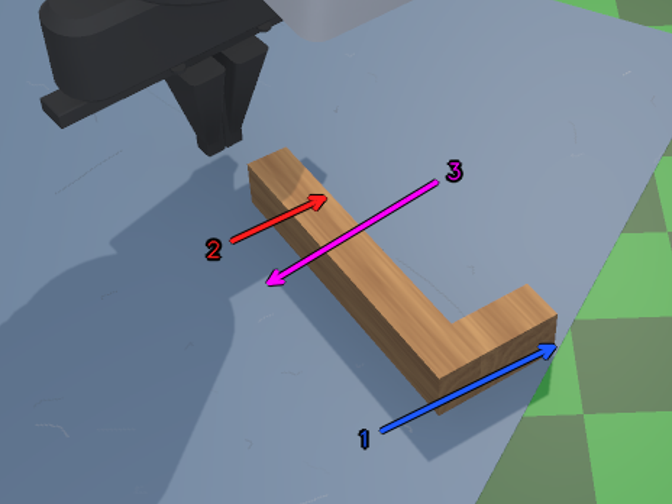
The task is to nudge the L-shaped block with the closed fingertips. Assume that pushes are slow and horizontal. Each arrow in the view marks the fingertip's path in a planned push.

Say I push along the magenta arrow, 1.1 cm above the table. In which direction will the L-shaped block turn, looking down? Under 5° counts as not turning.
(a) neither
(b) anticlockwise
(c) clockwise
b
